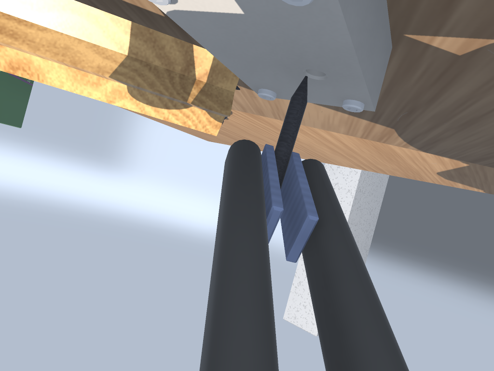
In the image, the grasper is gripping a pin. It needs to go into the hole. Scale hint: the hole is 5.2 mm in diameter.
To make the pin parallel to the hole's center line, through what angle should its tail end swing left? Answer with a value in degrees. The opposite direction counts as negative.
-2
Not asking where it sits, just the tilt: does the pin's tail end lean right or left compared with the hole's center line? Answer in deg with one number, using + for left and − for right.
2
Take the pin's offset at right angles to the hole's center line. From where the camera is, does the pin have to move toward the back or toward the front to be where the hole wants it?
front
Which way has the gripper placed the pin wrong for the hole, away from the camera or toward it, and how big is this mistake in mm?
Away from the camera, 2.1 mm.
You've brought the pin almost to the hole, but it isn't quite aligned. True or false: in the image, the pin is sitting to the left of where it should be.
True
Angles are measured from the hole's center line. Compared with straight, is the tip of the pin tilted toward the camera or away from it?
The tip is tilted 3° away from the camera.
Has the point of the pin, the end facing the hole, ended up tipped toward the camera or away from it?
Away from it
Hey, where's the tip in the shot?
[306, 76]
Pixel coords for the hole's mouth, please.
[315, 74]
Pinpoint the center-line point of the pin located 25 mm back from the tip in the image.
[278, 168]
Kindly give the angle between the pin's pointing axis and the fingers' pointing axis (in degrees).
58 degrees
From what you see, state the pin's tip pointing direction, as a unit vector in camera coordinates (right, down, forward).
[0.30, -0.95, 0.05]
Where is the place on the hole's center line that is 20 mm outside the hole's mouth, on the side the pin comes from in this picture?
[294, 151]
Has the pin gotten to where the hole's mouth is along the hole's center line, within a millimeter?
Yes
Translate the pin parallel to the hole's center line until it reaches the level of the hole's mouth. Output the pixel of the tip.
[306, 75]
